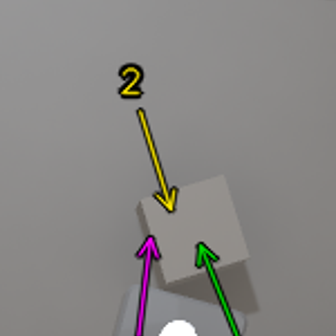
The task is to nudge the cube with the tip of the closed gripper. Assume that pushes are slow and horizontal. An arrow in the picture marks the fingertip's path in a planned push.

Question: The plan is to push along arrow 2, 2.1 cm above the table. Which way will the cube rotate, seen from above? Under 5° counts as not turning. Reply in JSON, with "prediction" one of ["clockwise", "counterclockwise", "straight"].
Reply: {"prediction": "counterclockwise"}
